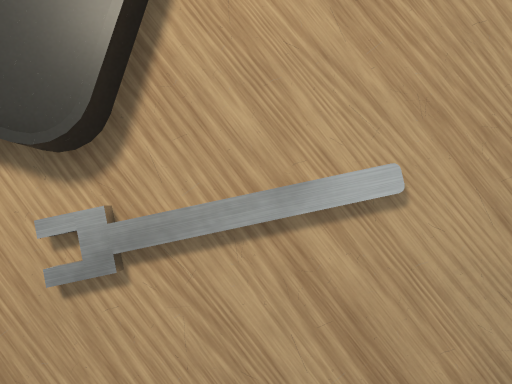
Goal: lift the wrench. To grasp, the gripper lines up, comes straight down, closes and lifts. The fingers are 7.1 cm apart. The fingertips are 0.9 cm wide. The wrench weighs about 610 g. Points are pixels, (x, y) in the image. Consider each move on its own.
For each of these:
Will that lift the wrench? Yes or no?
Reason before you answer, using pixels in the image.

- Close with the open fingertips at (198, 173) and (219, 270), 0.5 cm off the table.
Way in: clear.
The fingers overlap it by 0.8 cm from their tips.
Width at the pads: 2.1 cm
Once gripped, the pads press on it head-on.
Weight: about 610 g
Center of mass: (207, 218), 0.1 cm horizontally from the middle of where it's gripped
The pads can hold that.
Answer: Yes

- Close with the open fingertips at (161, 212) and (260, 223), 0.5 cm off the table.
Way in: a finger hits the wrench at (152, 214).
Answer: No

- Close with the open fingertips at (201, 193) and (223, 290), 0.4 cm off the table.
Way in: clear.
The fingers overlap it by 0.8 cm from their tips.
Width at the pads: 2.1 cm
Once gripped, the pads press on it head-on.
Weight: about 610 g
Center of mass: (207, 218), 0.0 cm horizontally from the middle of where it's gripped
The pads can hold that.
Answer: Yes

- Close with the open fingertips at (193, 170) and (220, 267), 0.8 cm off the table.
Way in: clear.
The fingers overlap it by 0.5 cm from their tips.
Width at the pads: 2.1 cm
Once gripped, the pads press on it about 5° from head-on.
Weight: about 610 g
Center of mass: (207, 218), 0.0 cm horizontally from the middle of where it's gripped
The pads can hold that.
Answer: Yes

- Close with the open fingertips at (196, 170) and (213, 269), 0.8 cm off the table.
Way in: clear.
The fingers overlap it by 0.5 cm from their tips.
Width at the pads: 2.1 cm
Once gripped, the pads press on it head-on.
Weight: about 610 g
Center of mass: (207, 218), 0.1 cm horizontally from the middle of where it's gripped
The pads can hold that.
Answer: Yes

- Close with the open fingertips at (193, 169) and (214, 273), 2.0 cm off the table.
Way in: clear.
Between the pads: nothing. They close 0.7 cm short of it.
Answer: No
